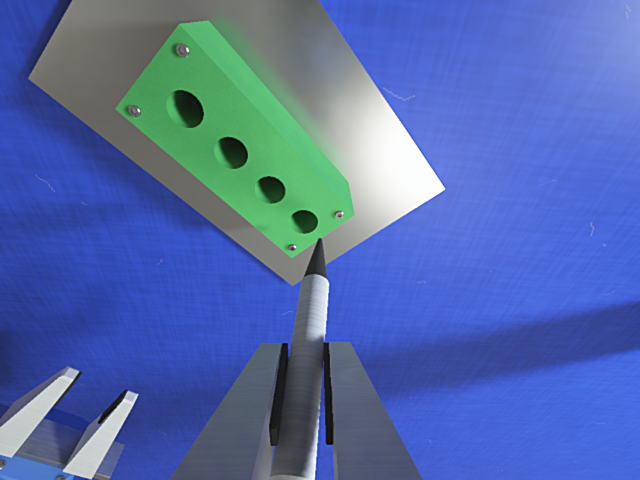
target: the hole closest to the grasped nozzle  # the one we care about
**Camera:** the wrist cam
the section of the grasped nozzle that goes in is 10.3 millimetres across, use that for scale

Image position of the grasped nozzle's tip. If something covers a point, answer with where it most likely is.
[320, 239]
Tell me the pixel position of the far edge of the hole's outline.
[303, 233]
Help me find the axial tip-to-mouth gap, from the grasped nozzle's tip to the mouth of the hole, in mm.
15.4
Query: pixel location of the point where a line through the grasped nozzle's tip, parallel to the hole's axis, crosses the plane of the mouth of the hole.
[319, 221]
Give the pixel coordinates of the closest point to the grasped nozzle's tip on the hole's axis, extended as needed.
[302, 240]
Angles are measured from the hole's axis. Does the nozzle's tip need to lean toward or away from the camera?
It needs to lean away from the camera.
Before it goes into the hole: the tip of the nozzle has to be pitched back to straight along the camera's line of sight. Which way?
Away from the lens
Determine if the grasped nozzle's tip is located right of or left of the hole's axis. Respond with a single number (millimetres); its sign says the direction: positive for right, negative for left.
8.0
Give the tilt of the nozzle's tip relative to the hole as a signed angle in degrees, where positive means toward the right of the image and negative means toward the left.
+5°
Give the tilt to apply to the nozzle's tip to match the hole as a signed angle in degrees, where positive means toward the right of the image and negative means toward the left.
-5°
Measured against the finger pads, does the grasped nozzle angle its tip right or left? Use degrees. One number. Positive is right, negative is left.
5
